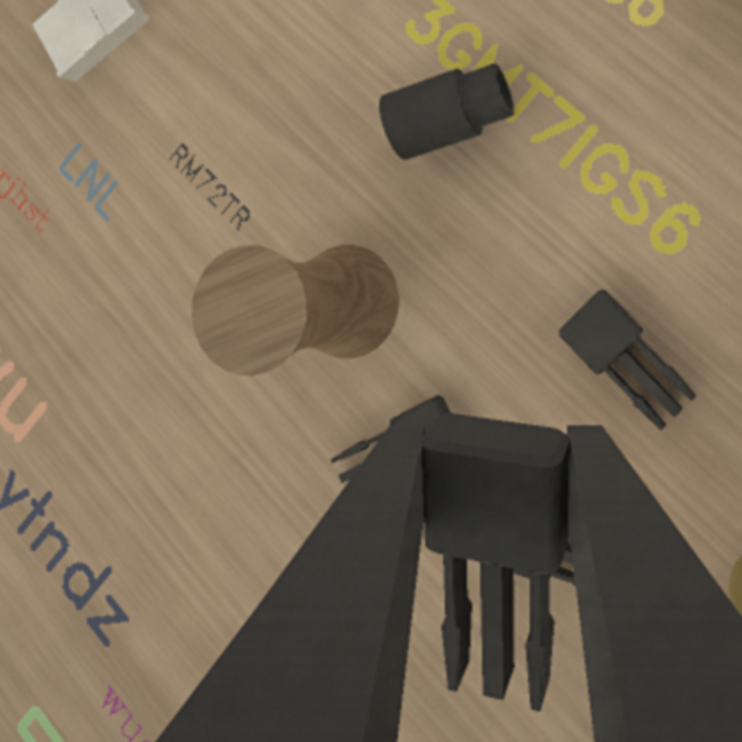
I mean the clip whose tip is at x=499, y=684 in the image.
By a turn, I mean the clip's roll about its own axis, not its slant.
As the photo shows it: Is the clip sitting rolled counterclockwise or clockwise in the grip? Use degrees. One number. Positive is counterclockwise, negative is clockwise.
-17
